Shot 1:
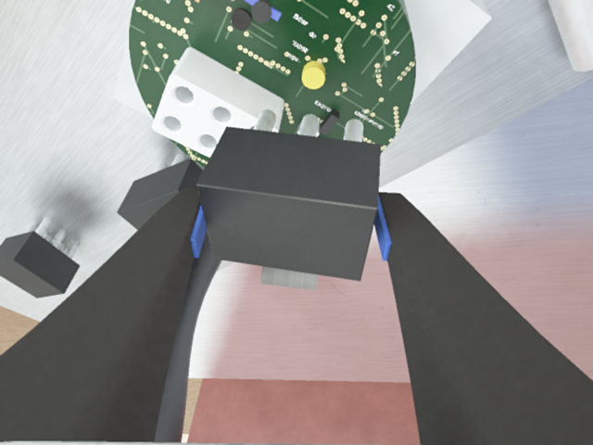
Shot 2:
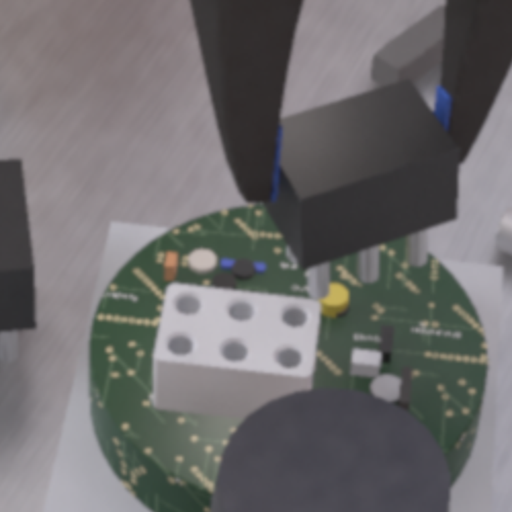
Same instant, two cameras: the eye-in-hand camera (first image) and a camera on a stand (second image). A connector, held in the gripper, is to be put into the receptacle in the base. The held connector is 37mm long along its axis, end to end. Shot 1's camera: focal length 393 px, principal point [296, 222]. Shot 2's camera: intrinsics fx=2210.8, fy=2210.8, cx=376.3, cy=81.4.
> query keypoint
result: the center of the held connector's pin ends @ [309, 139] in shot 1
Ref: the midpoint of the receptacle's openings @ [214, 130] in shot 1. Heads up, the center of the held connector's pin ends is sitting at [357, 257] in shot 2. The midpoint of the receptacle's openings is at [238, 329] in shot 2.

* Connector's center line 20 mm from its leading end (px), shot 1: [298, 185]
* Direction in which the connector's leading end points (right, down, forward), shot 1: [0.17, -0.72, 0.67]
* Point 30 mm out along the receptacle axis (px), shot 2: [244, 235]
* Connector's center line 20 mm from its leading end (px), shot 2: [356, 194]
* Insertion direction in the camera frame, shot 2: [-0.08, 0.74, 0.67]
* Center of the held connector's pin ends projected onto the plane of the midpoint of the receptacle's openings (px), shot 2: [354, 279]
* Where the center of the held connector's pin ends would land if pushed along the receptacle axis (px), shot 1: [311, 124]
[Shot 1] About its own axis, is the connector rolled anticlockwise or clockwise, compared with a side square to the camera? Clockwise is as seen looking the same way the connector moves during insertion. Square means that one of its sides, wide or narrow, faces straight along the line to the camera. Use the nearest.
Anticlockwise
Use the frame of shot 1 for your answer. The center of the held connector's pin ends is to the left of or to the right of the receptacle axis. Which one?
Right
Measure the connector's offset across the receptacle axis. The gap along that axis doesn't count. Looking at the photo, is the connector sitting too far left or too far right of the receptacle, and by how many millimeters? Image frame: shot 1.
Too far right, 28.1 mm
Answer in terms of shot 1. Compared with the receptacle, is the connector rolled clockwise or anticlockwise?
Anticlockwise
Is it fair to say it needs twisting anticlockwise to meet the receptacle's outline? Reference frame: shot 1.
No
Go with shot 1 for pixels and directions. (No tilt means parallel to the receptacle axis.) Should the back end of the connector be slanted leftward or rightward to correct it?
It should be slanted rightward.
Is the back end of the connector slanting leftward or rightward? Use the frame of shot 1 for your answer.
It slants leftward.
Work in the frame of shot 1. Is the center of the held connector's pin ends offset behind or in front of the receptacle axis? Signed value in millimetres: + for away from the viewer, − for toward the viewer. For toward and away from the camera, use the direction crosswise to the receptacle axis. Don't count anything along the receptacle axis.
-12.4
